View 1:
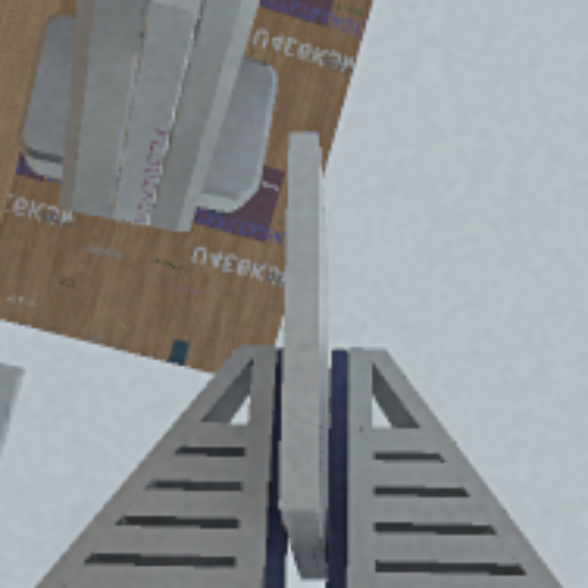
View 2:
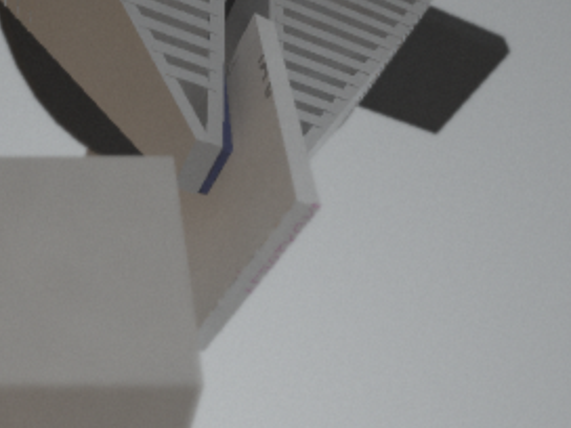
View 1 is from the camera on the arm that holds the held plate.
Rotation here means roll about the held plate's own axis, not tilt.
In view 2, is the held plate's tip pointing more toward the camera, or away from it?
Toward
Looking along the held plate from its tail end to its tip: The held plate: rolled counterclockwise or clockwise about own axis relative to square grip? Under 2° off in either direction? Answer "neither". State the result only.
Counterclockwise
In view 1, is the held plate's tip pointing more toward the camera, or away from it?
Away
